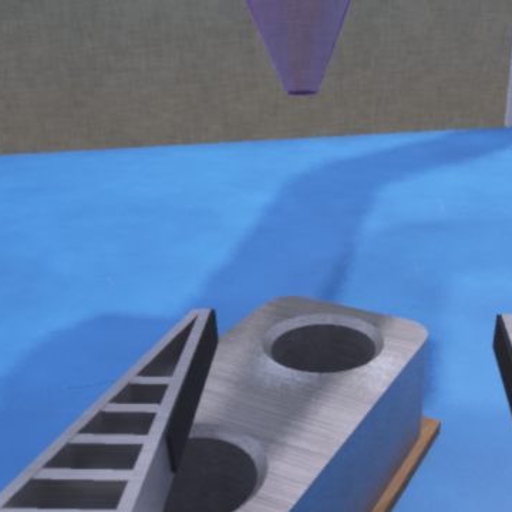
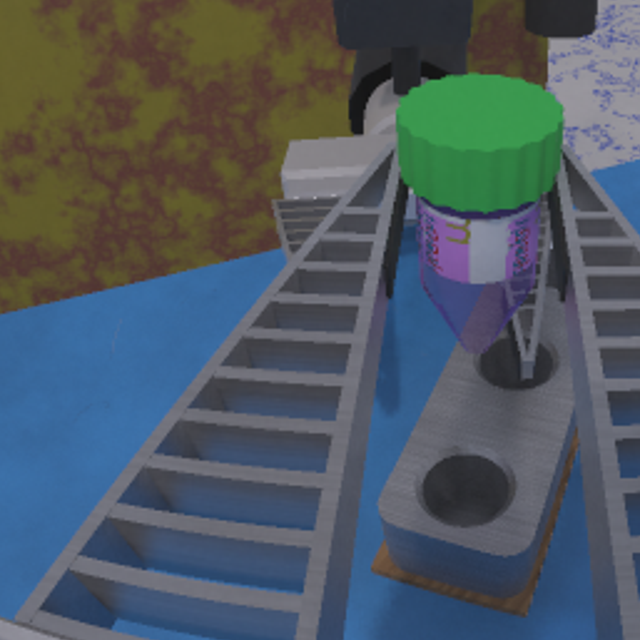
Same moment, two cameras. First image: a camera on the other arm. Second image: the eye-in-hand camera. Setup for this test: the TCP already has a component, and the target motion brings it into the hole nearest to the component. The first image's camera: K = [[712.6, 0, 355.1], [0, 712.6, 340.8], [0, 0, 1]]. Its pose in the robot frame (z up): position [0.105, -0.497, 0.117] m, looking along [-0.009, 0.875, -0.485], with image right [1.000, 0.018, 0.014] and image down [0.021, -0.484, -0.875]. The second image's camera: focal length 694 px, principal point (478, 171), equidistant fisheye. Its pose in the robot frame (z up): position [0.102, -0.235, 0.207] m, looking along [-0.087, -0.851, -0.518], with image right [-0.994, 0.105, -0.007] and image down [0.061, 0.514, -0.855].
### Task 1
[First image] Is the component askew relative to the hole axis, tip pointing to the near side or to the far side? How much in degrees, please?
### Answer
Near side, 1°
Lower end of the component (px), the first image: (302, 92)
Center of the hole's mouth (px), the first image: (323, 341)
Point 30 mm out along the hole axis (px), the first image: (322, 221)
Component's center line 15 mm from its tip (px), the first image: (298, 10)
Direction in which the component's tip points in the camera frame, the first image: [0.00, 0.89, 0.46]
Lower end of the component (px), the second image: (476, 344)
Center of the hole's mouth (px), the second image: (465, 484)
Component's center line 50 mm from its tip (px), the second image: (479, 160)
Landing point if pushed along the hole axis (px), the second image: (477, 480)
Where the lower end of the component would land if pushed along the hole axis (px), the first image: (307, 343)
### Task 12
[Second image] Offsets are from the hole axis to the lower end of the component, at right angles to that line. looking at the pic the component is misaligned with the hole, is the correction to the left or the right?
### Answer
to the left
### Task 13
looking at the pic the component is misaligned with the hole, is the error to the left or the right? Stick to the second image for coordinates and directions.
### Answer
to the right
